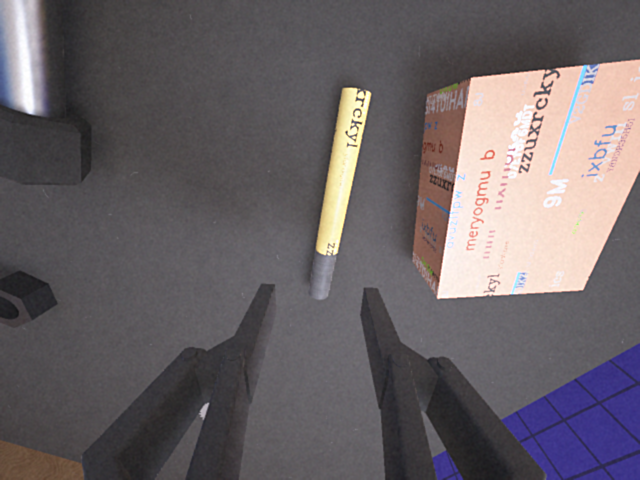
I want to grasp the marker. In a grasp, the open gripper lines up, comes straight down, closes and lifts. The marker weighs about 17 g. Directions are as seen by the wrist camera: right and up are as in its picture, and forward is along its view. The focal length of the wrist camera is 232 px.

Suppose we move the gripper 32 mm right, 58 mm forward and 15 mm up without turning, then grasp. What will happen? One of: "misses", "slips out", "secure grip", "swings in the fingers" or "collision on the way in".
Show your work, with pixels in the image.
Open fingertips: (330, 261) and (388, 263)
Their height above the table: 1 mm
Way in: a finger hits the marker at (321, 281).
Answer: collision on the way in

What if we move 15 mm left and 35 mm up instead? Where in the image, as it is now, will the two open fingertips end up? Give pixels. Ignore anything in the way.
(247, 233) and (333, 236)

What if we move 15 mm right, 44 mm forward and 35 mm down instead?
(308, 332) and (372, 334)

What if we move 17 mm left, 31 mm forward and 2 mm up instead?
(258, 283) and (327, 285)

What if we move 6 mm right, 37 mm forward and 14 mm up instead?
(294, 265) and (361, 267)
